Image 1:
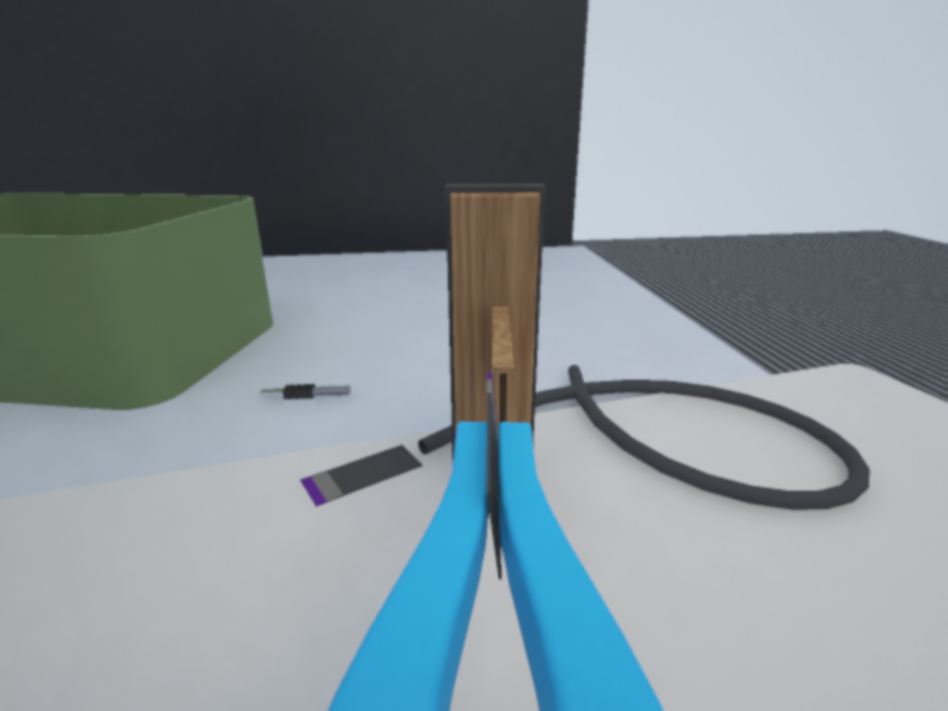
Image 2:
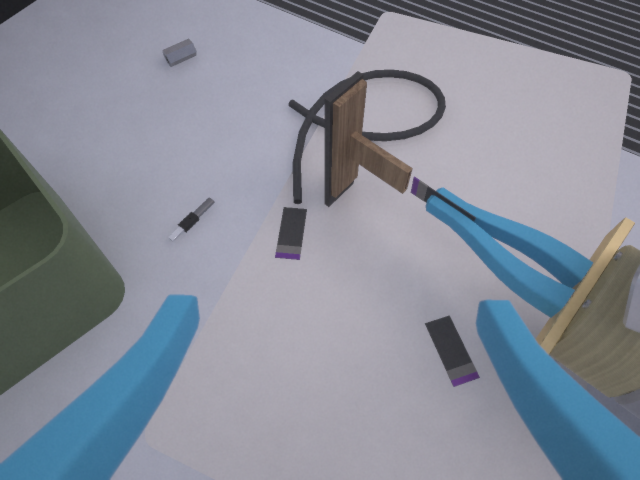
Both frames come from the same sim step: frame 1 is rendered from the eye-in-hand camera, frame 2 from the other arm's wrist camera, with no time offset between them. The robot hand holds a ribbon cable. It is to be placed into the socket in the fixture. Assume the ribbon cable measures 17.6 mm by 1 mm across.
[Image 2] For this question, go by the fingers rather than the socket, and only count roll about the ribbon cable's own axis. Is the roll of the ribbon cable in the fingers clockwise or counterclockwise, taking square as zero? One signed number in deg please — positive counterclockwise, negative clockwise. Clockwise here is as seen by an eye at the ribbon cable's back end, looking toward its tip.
7
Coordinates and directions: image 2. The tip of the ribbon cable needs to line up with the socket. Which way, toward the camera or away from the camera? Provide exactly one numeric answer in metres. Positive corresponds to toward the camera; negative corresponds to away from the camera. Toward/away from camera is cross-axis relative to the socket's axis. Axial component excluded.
-0.004
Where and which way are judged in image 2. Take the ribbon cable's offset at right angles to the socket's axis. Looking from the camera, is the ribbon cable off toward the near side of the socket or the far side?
Near side
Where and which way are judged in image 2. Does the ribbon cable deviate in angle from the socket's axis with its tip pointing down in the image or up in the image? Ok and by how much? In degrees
0 degrees
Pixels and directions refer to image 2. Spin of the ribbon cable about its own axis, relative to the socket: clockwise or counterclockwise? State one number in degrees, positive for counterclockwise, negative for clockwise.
7
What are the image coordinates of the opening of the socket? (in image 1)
(502, 408)
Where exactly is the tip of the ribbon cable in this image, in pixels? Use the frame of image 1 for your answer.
(493, 406)
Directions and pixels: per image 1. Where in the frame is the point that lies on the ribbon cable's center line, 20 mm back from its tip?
(494, 456)
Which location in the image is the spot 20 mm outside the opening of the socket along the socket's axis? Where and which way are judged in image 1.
(504, 456)
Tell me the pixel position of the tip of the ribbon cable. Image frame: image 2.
(412, 184)
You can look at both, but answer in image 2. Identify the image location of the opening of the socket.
(407, 181)
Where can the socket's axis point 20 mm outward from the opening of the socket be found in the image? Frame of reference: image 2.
(434, 199)
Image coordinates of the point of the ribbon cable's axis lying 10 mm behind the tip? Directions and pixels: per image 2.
(426, 193)
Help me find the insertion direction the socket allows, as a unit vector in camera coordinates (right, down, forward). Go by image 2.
[-0.75, -0.58, 0.33]
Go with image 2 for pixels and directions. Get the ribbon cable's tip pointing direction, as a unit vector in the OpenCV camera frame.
[-0.75, -0.58, 0.33]
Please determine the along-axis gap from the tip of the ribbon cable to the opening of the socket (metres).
0.005
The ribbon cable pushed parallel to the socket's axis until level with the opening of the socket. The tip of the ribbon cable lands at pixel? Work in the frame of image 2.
(406, 180)
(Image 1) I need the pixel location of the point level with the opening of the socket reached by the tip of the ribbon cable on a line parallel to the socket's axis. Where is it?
(493, 396)
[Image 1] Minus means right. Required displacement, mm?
-2 mm
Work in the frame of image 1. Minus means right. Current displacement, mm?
2 mm
